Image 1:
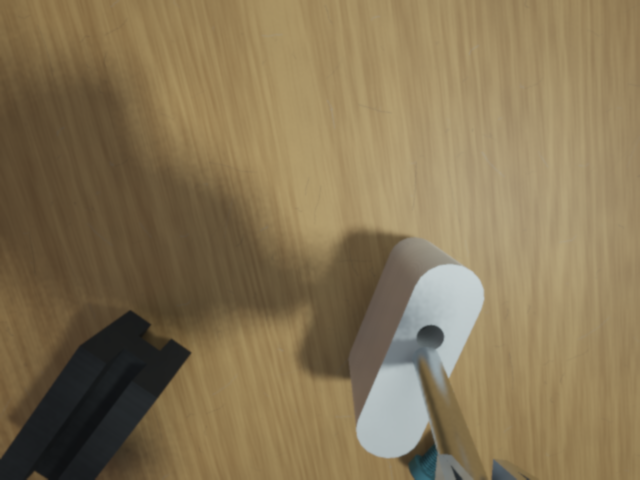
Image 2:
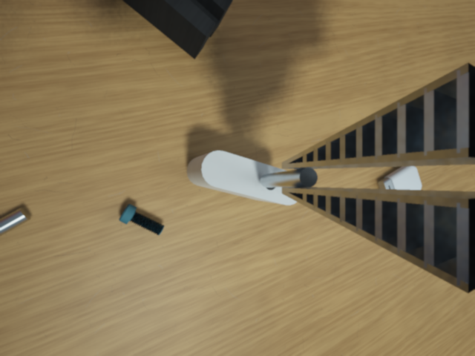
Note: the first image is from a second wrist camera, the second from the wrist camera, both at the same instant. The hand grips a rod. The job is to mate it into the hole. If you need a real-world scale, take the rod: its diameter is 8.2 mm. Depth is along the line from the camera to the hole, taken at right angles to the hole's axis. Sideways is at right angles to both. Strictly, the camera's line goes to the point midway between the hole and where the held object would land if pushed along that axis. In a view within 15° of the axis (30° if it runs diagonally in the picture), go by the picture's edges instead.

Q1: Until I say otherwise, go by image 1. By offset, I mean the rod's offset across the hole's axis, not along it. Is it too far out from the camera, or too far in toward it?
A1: Too far out from the camera, 3 mm.
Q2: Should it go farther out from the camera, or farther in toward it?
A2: Farther in toward the camera, 3 mm.
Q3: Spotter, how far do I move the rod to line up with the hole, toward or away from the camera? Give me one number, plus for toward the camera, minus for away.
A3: +3 mm
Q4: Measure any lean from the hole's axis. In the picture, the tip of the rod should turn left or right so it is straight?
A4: left
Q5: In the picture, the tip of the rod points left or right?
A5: right
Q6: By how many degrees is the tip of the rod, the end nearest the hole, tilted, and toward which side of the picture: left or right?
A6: 6° to the right
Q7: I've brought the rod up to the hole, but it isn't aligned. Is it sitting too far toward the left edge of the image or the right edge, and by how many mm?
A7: The left edge, 4 mm
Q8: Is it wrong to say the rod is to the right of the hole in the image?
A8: Yes
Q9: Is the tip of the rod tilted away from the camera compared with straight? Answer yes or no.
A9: no
